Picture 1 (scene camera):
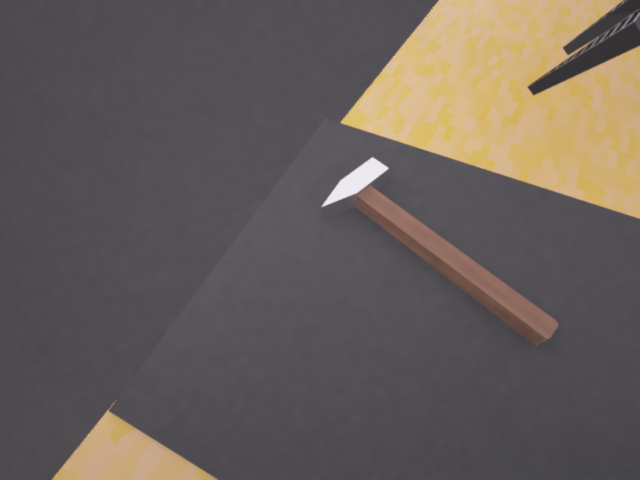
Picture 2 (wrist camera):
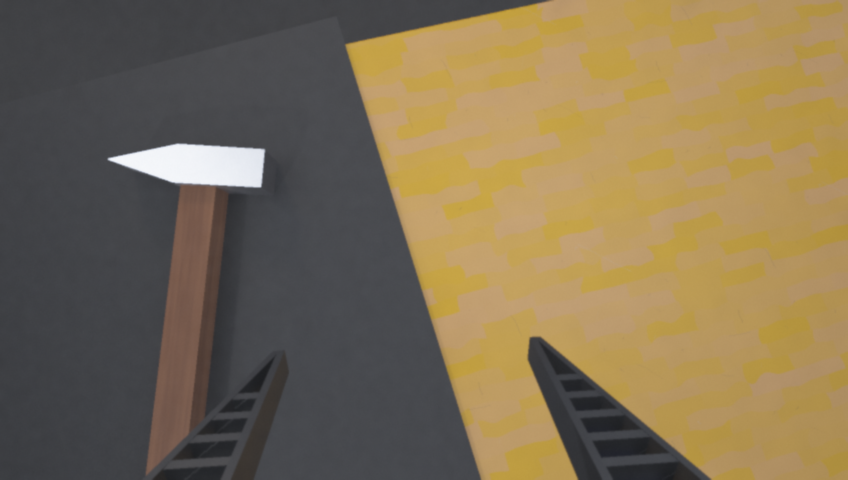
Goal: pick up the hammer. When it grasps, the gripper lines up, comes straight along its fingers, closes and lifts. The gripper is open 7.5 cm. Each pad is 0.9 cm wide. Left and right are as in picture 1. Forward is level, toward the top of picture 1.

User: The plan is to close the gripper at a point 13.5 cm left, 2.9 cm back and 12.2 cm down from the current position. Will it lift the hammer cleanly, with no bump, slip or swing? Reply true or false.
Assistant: true
